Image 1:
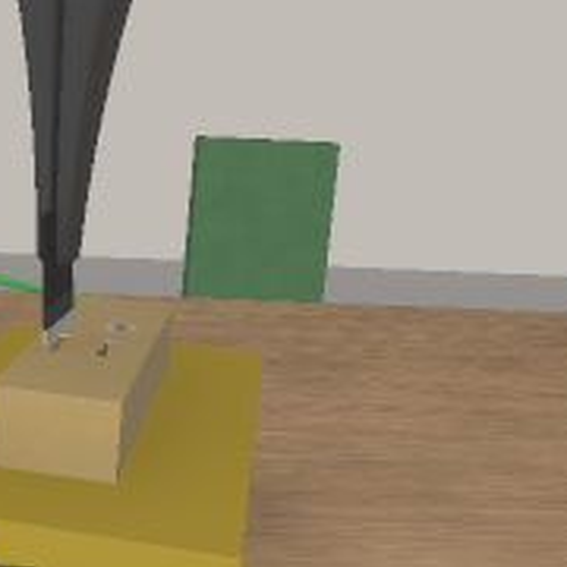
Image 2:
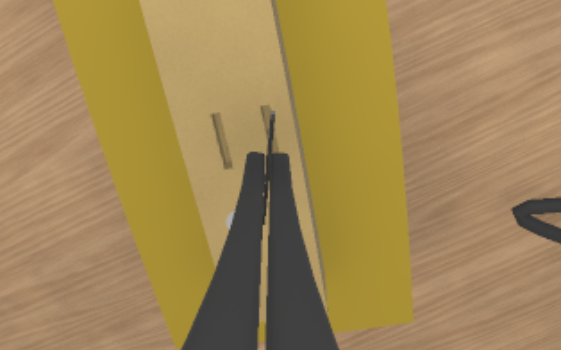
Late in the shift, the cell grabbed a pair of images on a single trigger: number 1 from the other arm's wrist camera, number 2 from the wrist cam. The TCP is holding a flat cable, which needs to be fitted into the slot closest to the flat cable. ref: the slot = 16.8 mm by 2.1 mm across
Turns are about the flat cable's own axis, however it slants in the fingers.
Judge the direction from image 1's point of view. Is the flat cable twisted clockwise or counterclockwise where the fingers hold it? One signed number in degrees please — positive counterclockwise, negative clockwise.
-4
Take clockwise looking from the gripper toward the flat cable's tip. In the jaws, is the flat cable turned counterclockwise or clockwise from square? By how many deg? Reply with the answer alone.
Clockwise, 4°
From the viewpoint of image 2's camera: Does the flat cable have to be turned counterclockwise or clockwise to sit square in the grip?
Counterclockwise
